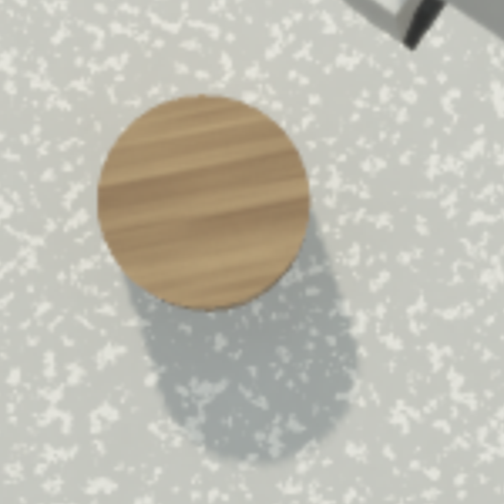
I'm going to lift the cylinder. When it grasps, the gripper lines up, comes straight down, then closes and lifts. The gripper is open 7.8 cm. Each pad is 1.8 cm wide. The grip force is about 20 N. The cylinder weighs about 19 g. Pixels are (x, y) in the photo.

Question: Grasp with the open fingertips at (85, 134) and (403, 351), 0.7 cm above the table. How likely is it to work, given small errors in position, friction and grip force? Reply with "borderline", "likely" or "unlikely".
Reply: likely
